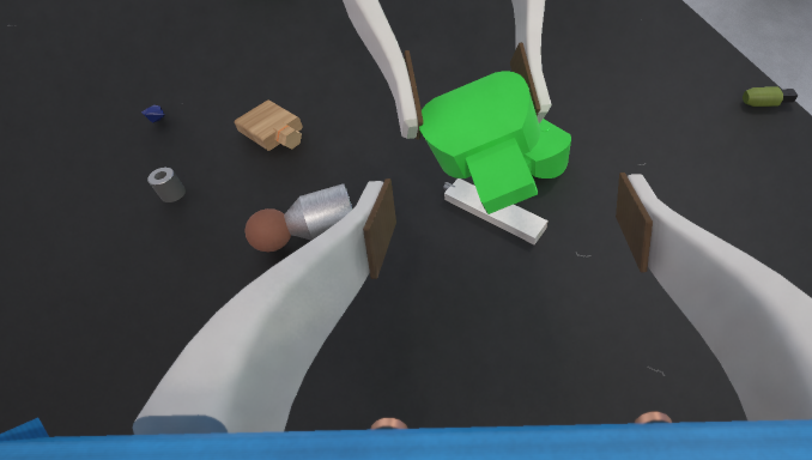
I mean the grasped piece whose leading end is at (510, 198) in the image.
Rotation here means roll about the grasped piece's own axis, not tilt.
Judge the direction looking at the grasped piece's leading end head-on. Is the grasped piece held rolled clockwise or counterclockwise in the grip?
Counterclockwise
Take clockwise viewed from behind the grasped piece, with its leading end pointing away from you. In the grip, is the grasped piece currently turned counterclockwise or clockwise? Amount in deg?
22° clockwise
